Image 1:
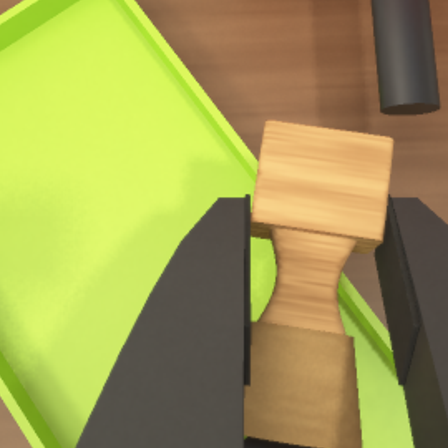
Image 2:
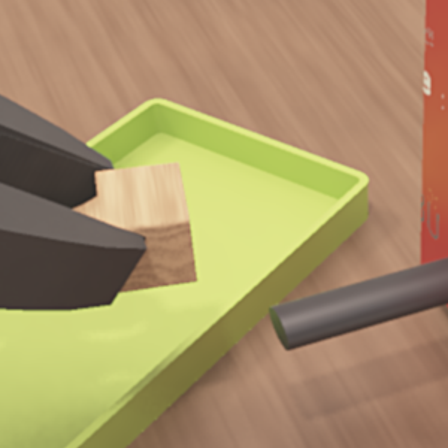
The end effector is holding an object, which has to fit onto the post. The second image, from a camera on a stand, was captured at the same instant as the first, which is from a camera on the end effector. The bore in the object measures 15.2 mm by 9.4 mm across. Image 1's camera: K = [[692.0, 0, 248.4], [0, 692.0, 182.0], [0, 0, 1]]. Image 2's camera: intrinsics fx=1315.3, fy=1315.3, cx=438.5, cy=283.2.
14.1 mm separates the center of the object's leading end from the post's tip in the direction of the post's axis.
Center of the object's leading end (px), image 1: (324, 142)
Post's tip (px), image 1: (410, 109)
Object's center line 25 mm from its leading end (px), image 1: (309, 258)
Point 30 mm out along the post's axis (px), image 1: (422, 228)
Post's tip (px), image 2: (278, 328)
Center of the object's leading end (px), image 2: (188, 221)
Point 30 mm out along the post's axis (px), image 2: (164, 361)
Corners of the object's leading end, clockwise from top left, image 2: (178, 159), (190, 219), (198, 284), (186, 222)
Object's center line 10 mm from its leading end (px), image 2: (148, 226)
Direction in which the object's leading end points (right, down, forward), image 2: [0.97, -0.15, 0.21]
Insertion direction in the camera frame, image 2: [0.90, -0.26, 0.34]
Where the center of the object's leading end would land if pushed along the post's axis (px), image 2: (241, 208)
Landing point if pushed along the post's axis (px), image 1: (320, 80)

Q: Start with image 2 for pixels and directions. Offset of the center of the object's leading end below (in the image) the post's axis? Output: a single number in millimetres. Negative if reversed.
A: -32.2

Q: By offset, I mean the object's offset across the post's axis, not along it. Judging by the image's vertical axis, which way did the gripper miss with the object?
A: Up

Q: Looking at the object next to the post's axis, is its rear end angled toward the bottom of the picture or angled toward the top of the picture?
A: Up

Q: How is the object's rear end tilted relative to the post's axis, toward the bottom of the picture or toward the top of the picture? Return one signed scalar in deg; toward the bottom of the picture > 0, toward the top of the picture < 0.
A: -7

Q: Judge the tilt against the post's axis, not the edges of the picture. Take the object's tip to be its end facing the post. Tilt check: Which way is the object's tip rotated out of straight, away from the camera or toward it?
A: The tip is rotated 8° toward the camera.

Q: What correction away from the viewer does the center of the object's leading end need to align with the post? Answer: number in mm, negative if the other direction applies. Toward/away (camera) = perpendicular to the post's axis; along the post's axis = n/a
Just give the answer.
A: -4.8

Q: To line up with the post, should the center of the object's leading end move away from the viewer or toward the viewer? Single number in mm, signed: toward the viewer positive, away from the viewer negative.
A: 4.8
